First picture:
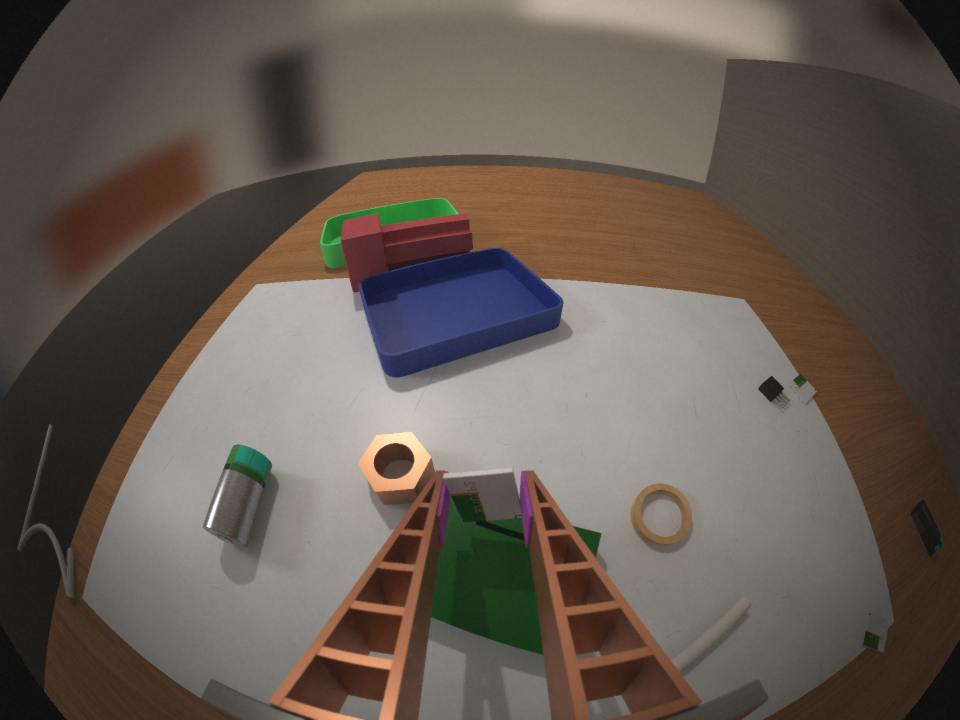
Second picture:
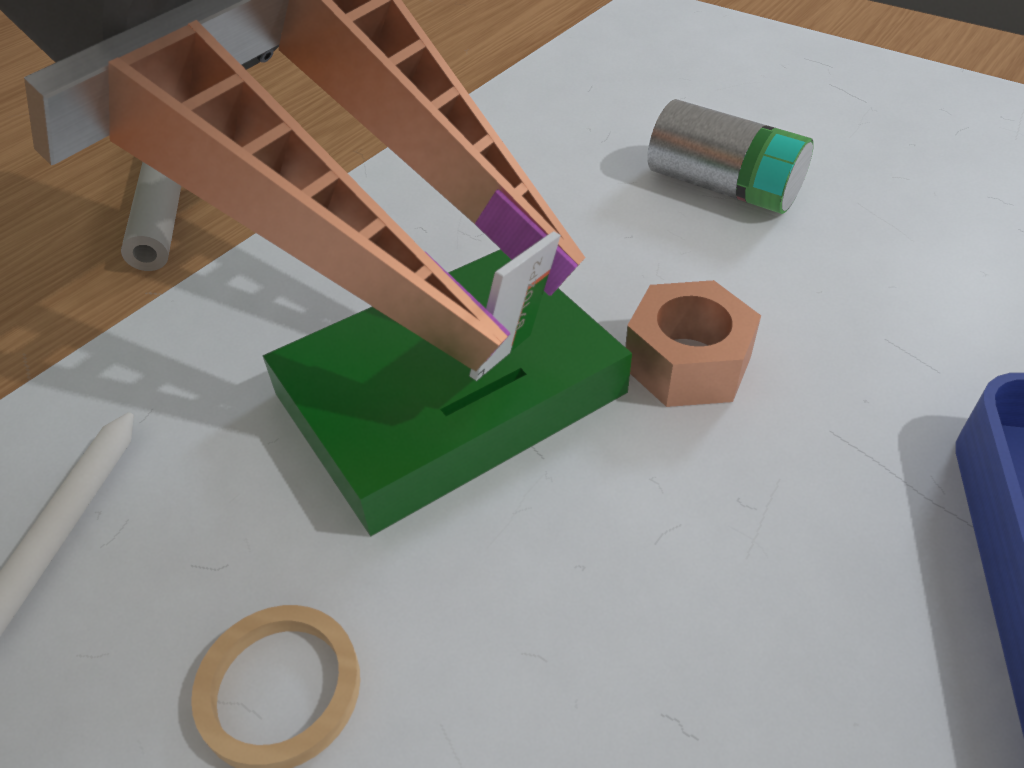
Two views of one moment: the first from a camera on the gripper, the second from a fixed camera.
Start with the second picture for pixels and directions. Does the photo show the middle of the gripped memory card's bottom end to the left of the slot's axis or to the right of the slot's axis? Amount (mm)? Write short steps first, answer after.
Leading end at [501, 355], slot at [484, 391]
Gap along the axis ≈ 10.2 mm
Pushed straight in, it lands at [502, 383]
Its miss has a component of 18.7 px right
Scale that way ≈ 3.88 px/mm
Offset = 18.7 / 3.88 = 4.8 mm
Answer: 4.8 mm right
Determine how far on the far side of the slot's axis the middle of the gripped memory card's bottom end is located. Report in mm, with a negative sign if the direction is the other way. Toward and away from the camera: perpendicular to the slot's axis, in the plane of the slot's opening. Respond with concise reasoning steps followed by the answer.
The second picture: leading end at [501, 355], slot at [484, 391]
The first picture: leading end at [492, 518], slot at [503, 530]
Let g be the gap along the axis, d the offset away from the second picture's camera, and s the offset to the right in the second picture
s ≈ 4.8 mm
In the second picture it looks 8.6 mm out along the axis: 0.67 g + 0.74 d - 0.01 s = 8.6
In the first picture it looks 4.4 mm out along the axis: 0.3 g - 0.72 d + 0.63 s = 4.4
Solving: g = 10.3 mm, d = 2.4 mm
Answer: 2.4
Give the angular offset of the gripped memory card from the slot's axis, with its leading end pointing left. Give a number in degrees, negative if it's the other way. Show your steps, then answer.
Leading end at [501, 355]
30 mm back along its center line: [527, 259]
If it were straight, that would be at [495, 261]
The difference has a component of 31.9 px right
At about 4.44 px/mm, that's 31.9 / 4.44 = 7.2 mm
Its top leans asin(7.2 / 30) = 14° that way, so its leading end points left
Answer: 14
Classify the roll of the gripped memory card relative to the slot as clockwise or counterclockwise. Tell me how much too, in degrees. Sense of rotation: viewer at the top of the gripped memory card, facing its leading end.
21° counterclockwise
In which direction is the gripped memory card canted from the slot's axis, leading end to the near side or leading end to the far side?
near side
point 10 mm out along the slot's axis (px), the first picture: [504, 523]
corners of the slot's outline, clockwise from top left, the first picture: [477, 518], [532, 536], [530, 542], [475, 524]
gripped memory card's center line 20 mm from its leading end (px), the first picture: [483, 492]
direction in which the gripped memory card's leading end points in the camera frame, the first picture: [0.17, 0.81, 0.56]
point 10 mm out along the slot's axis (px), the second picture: [482, 364]
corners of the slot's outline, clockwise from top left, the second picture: [439, 409], [520, 367], [527, 374], [445, 416]
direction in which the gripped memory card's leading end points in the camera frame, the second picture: [-0.21, 0.71, 0.67]
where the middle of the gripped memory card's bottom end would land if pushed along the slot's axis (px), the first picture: [492, 526]
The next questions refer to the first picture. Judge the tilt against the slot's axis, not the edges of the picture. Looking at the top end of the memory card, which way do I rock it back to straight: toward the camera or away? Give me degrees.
Toward the camera, 8°
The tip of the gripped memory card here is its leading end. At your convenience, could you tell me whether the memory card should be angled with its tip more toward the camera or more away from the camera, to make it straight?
Away
